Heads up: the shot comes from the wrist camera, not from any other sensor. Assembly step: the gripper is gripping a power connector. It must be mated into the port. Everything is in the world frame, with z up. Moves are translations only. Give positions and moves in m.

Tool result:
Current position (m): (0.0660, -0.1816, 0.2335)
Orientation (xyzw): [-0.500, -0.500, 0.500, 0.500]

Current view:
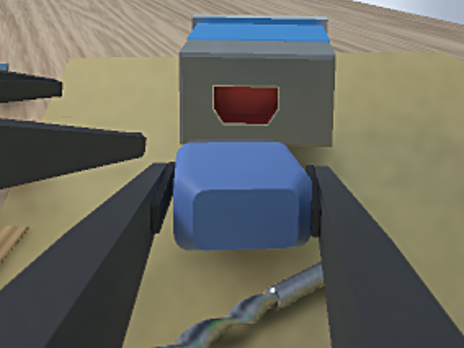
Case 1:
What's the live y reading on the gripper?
-0.1816

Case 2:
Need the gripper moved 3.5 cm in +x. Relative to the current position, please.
(0.0350, 0.0000, 0.0000)
